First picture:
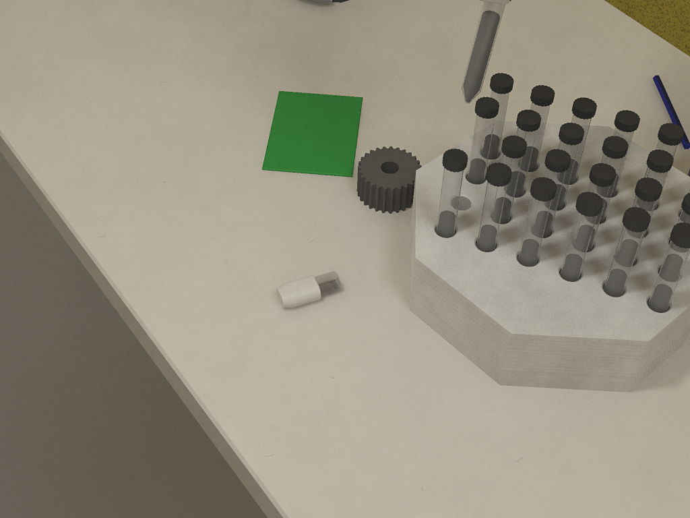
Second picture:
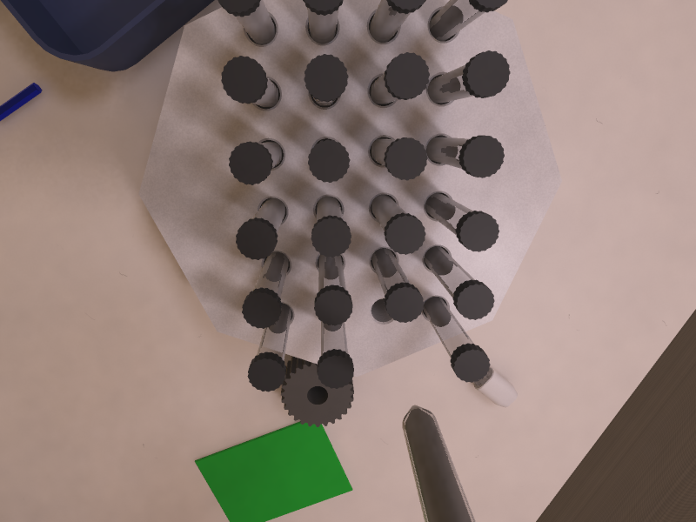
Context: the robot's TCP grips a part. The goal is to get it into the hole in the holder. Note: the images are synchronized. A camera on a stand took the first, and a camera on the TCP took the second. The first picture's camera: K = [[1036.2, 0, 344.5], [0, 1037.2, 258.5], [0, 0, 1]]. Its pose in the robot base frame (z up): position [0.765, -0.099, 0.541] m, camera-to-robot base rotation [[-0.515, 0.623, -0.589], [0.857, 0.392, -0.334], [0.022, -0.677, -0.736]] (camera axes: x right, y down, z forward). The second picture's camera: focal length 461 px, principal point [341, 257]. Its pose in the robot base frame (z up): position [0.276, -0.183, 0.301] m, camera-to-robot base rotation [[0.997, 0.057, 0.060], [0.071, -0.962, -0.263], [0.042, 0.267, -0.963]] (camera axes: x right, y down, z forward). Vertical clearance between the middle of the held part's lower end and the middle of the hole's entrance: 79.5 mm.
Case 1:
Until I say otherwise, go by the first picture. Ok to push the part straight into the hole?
No. Tilt the part's back end 6.1 deg to the left, pivoting on its leading end. Move the part 5 mm to the right and 1 mm nearer to the camera. Then push it straight in.
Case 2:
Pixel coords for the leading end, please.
[467, 102]
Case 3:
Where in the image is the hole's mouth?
[461, 202]
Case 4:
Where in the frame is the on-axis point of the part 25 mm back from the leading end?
[476, 67]
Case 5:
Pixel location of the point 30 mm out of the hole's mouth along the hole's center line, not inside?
[466, 167]
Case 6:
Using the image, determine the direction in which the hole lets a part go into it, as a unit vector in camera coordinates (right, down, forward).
[-0.02, 0.68, 0.74]
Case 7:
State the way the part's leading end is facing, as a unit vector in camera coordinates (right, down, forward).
[-0.13, 0.67, 0.73]
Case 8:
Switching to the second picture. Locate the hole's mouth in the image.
[384, 311]
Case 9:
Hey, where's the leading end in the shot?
[414, 408]
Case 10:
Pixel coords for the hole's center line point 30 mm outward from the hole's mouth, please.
[392, 335]
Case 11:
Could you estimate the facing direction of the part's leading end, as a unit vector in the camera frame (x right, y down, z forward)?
[0.00, -0.17, 0.98]
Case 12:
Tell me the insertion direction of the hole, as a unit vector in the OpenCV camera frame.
[-0.04, -0.27, 0.96]
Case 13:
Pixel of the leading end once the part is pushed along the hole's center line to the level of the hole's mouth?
[384, 319]
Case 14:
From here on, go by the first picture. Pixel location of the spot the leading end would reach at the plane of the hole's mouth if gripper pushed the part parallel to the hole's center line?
[453, 200]
